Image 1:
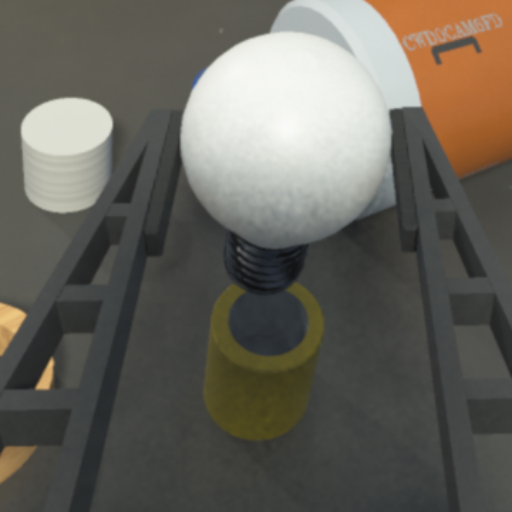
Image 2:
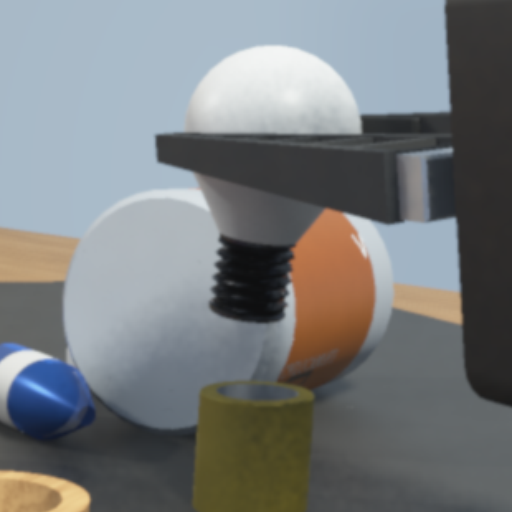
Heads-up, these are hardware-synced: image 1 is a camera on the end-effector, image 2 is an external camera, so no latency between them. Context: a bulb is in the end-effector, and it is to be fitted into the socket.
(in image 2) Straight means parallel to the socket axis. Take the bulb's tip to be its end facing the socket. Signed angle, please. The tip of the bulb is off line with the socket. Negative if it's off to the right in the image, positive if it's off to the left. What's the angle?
5°
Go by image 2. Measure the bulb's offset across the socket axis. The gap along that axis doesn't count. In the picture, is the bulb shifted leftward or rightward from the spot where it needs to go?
It's shifted leftward.
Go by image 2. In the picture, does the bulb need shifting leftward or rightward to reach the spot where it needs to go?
It needs shifting rightward.
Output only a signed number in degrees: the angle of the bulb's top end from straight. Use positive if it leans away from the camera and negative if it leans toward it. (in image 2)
-6
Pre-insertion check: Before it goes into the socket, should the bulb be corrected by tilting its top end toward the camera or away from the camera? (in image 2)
Its top end should be tilted 6° away from the camera.
